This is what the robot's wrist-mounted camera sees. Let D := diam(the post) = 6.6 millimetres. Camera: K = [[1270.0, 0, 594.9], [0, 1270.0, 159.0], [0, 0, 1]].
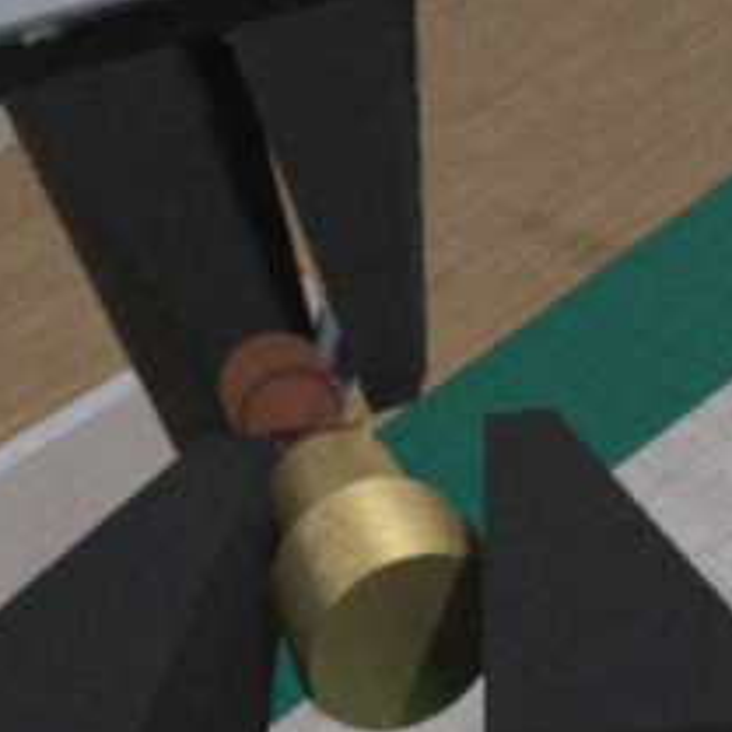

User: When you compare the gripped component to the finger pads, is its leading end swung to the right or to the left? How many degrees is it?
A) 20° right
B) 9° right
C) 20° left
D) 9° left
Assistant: C

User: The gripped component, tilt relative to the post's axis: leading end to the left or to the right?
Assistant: left

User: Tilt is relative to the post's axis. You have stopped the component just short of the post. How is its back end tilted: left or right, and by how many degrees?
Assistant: Right, 20°

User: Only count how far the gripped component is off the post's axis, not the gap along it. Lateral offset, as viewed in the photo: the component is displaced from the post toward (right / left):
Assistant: Left

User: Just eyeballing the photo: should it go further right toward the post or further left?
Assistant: It should go further right.

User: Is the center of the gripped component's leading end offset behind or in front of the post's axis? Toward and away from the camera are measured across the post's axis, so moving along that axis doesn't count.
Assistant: in front

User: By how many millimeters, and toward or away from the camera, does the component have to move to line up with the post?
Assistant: 5 mm away from the camera.

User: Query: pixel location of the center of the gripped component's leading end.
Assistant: [271, 378]

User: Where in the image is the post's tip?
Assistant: [320, 400]

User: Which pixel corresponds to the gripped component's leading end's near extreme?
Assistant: [283, 331]

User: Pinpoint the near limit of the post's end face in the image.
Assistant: [328, 375]

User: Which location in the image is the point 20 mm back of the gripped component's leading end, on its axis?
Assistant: [317, 467]

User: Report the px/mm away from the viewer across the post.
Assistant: 8.0

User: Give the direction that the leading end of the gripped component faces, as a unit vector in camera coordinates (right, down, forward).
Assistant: [-0.44, -0.27, 0.86]

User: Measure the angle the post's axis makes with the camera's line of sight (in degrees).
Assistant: 27

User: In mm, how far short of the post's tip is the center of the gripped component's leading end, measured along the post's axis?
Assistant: 9 mm

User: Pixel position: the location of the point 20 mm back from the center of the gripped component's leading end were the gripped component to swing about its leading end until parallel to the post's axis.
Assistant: [237, 472]

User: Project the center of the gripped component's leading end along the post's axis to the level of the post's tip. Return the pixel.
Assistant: [282, 345]

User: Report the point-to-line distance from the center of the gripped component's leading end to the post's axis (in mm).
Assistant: 8
